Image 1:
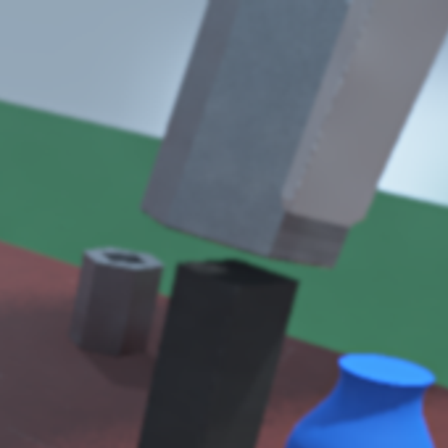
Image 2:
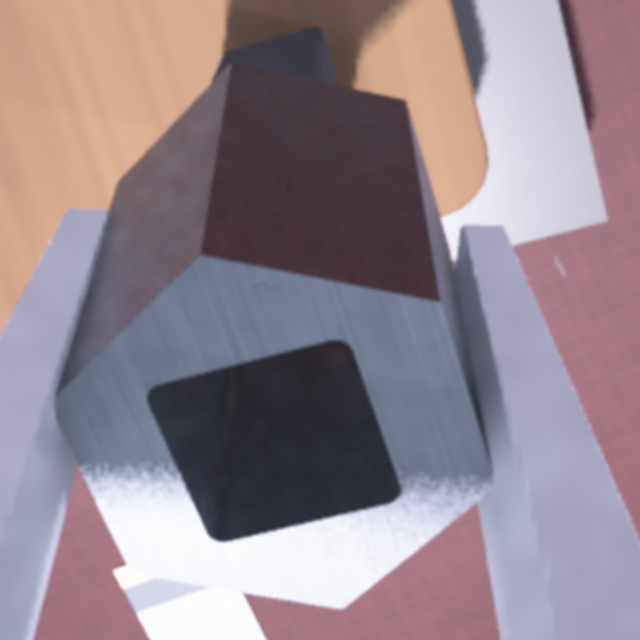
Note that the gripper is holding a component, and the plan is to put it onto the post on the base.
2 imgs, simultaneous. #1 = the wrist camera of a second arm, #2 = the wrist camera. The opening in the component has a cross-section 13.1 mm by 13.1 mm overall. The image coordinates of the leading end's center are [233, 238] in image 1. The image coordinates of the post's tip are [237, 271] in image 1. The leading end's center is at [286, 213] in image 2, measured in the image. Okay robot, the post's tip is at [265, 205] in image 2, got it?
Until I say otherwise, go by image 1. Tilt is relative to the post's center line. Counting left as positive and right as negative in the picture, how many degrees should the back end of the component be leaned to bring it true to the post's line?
7°
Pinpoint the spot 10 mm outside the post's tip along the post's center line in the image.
[255, 199]
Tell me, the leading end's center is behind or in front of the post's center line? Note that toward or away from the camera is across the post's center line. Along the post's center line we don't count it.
behind
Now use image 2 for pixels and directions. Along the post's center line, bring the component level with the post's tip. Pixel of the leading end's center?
[288, 198]
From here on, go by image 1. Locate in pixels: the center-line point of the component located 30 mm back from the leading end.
[316, 10]
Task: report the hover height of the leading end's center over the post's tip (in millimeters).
4.1 mm
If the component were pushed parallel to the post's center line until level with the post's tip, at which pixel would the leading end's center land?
[226, 268]
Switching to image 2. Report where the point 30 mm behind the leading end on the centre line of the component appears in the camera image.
[277, 435]
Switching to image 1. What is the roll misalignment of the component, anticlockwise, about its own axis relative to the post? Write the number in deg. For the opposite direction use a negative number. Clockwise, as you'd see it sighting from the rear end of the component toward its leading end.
+1
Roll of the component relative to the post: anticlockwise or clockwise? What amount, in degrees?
anticlockwise, 1°
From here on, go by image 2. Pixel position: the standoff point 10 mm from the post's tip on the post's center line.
[258, 244]
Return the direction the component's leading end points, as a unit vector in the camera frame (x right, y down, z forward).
[0.00, -0.46, 0.89]
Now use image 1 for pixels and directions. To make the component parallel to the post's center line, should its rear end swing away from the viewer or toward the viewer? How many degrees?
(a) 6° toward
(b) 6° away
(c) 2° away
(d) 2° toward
a
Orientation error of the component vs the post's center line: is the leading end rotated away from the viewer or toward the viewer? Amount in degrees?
toward, 6°
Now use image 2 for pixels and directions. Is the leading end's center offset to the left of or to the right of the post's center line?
right
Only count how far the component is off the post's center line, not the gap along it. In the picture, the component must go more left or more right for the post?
More left
